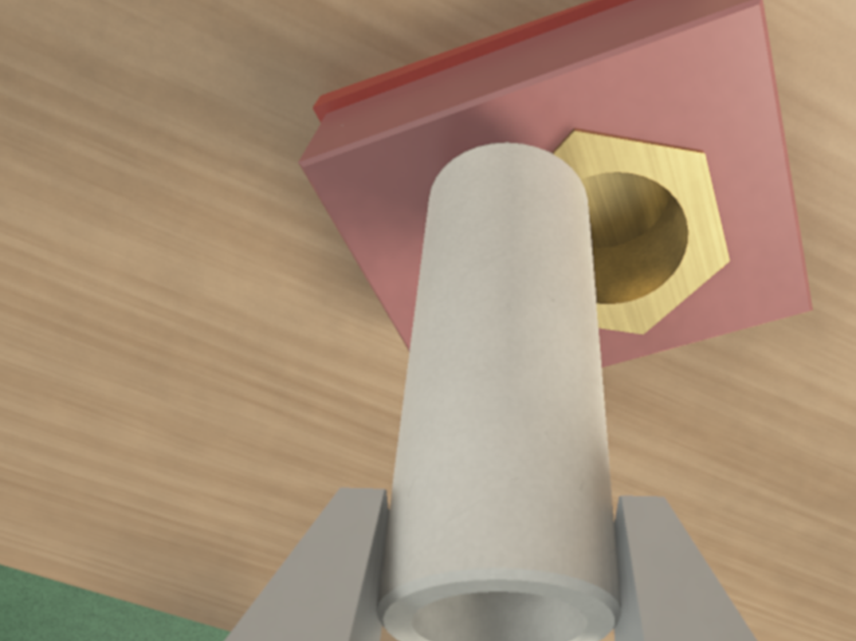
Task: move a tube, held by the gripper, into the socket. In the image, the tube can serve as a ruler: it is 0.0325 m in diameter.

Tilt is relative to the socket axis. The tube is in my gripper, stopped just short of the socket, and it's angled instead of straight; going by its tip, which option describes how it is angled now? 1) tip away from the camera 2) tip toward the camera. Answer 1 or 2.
2
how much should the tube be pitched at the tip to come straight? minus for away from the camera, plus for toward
-12.3°
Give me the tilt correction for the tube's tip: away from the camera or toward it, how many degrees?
Away from the camera, 12.3°
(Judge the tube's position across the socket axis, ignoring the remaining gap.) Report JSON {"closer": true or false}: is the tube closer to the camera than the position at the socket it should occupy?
{"closer": true}
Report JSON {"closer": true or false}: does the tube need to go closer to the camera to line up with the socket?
{"closer": false}
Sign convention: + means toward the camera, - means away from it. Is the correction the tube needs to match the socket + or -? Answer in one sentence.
The correction is -.
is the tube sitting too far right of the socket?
no
